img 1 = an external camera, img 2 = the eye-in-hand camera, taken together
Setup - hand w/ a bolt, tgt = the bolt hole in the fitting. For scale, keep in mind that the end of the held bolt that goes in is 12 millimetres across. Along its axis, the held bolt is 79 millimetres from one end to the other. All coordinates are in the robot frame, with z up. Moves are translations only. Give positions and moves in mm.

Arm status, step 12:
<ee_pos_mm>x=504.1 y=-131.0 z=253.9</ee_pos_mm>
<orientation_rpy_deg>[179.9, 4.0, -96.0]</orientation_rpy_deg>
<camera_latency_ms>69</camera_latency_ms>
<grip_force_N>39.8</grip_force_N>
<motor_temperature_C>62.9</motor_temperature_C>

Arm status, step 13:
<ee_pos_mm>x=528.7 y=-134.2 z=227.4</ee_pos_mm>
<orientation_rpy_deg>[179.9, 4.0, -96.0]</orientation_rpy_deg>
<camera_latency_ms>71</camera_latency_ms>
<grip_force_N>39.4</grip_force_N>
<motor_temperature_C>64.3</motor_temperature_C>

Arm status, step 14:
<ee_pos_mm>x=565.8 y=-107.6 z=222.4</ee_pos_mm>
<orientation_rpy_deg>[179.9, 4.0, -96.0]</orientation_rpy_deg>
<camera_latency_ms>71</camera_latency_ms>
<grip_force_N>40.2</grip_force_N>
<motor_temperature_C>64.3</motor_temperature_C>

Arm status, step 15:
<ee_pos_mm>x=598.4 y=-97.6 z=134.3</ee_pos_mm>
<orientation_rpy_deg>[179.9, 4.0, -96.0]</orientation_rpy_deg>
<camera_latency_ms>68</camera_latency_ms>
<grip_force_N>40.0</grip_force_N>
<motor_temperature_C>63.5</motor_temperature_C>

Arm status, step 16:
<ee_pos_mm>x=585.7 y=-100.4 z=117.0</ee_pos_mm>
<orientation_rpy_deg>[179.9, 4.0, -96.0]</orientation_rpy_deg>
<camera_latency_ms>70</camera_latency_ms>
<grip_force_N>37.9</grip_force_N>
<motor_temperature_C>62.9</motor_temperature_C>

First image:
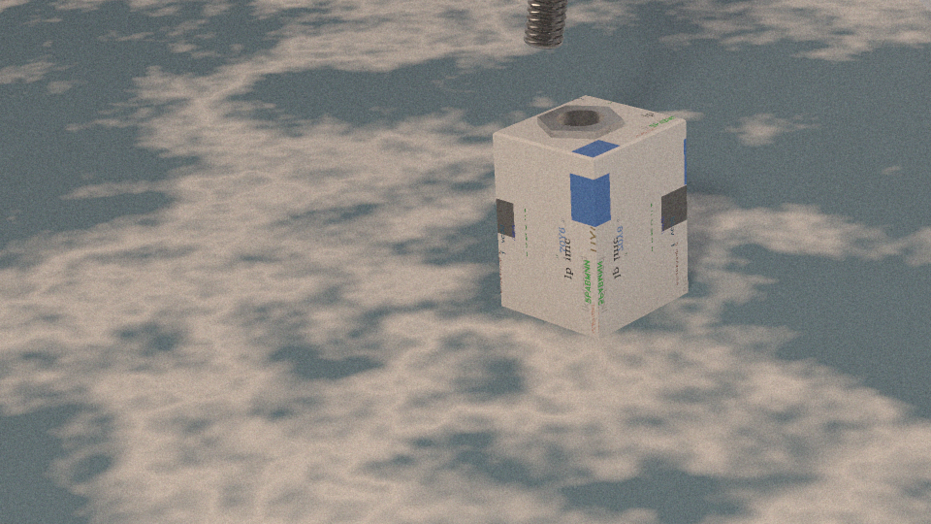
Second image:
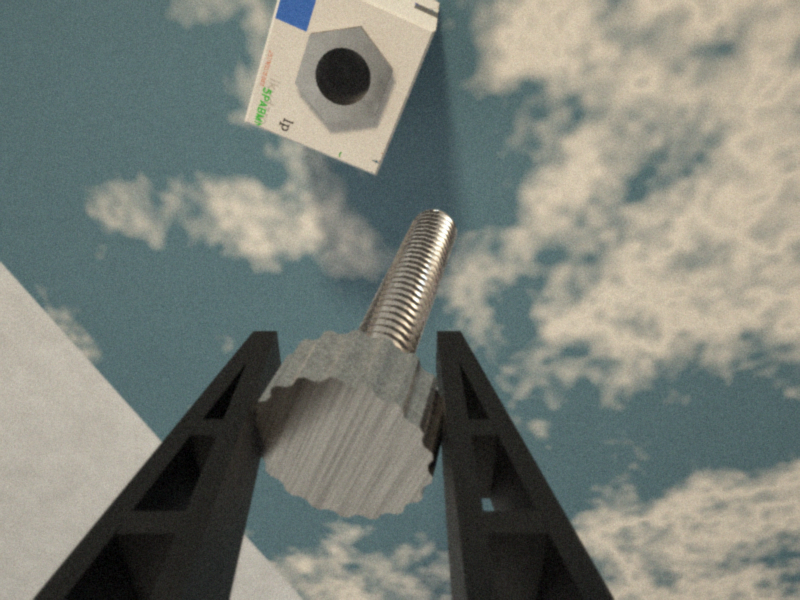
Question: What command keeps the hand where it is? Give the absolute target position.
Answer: x=585.7 y=-100.4 z=117.0
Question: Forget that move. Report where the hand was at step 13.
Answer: x=528.7 y=-134.2 z=227.4
